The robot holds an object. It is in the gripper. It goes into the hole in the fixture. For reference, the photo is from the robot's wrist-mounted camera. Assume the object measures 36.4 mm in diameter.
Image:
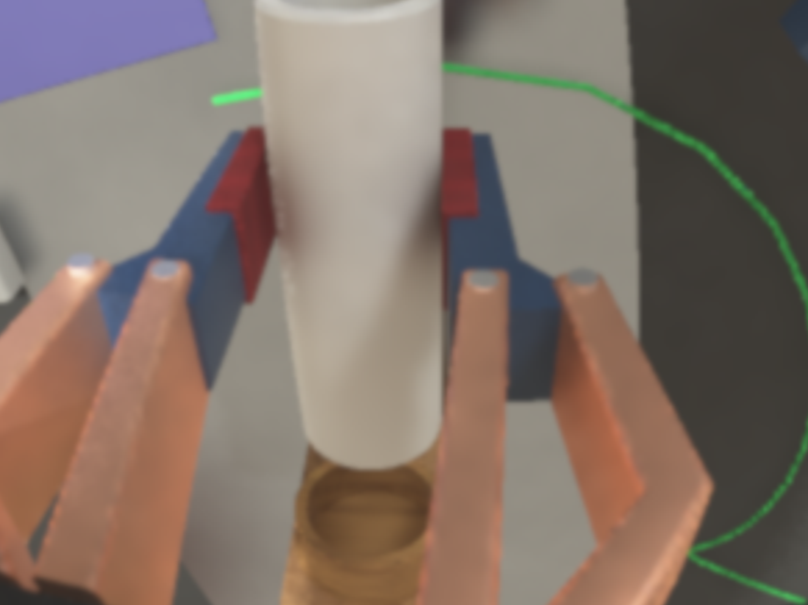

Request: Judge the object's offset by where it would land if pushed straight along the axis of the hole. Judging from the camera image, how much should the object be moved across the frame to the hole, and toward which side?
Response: 2.7 mm toward the left
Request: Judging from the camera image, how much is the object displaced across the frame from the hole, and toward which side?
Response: 2.7 mm toward the right
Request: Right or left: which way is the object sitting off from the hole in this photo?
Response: right
